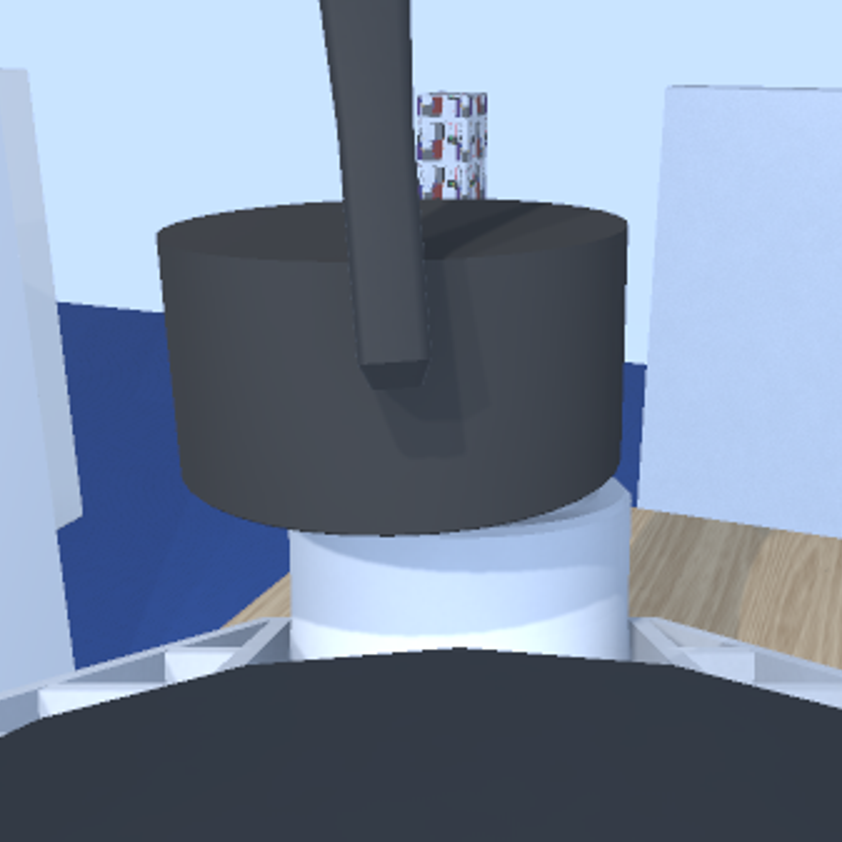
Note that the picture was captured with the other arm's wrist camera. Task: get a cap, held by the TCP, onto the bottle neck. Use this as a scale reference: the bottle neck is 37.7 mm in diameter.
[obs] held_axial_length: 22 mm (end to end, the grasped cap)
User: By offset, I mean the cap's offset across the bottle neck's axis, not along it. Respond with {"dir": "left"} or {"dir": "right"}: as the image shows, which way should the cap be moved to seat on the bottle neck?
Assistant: {"dir": "right"}

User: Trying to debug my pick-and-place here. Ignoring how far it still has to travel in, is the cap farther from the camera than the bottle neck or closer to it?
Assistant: Closer

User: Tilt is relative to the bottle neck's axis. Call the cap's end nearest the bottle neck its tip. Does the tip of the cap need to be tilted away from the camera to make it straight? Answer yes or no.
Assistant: no
